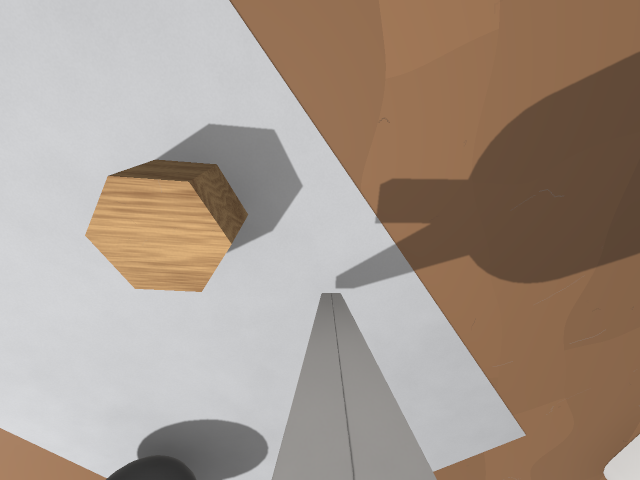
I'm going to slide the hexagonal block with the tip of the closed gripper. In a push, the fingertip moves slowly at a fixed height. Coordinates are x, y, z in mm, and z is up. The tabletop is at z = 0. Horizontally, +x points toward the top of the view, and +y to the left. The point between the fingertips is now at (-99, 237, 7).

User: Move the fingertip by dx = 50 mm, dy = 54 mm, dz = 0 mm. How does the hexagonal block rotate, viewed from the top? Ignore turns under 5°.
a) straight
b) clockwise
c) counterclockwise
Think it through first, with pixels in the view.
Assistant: The push goes from (330, 297) to (185, 190).
In the view, it goes mostly left.
The center of mass is at (177, 223). Projected to the push's height, it's at (185, 217).
The push's line passes above the center of mass.
Pushing left, above the center of mass, turns it counterclockwise.
Answer: c

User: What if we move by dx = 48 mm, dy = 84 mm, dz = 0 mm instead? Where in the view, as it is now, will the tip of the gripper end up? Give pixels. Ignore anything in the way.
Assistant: (104, 195)

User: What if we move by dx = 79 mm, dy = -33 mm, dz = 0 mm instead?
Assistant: (435, 101)
